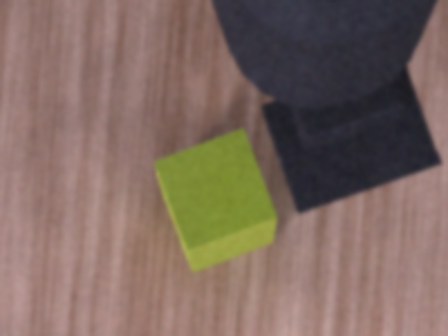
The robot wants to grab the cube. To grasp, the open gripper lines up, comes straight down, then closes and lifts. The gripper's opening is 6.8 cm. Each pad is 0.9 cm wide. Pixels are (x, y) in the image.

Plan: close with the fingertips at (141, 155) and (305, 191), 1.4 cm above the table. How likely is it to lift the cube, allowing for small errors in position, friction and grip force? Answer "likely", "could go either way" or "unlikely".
could go either way
